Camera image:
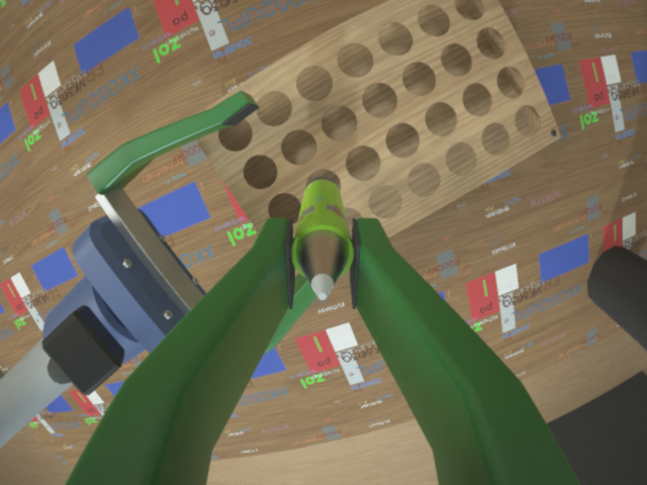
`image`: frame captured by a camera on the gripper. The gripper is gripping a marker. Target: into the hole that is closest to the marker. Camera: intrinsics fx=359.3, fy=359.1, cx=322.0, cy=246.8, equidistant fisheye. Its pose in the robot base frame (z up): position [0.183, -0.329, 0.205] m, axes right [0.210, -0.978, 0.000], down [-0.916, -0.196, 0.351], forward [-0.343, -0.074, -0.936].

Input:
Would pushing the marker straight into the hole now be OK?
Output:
Yes. It's lined up and straight, so push it straight in.
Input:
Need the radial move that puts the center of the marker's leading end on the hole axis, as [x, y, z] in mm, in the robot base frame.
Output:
[-0.5, -0.7, 0.0]
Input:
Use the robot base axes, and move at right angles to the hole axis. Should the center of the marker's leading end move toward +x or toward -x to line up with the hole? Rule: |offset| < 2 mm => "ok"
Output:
ok
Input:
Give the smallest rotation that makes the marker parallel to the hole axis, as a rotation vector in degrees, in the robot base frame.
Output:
[0, 0, 0]
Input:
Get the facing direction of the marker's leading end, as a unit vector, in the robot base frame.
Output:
[0.01, 0.00, -1.00]
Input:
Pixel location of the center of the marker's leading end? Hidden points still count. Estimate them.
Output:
(322, 193)
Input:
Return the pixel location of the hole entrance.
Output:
(323, 186)
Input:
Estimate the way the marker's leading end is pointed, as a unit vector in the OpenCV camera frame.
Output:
[0.00, -0.36, 0.93]
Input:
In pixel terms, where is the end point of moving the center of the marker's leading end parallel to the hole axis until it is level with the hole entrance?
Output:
(322, 185)
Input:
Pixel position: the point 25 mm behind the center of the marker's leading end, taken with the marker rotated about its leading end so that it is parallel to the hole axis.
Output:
(322, 204)
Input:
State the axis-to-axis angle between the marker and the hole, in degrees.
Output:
0
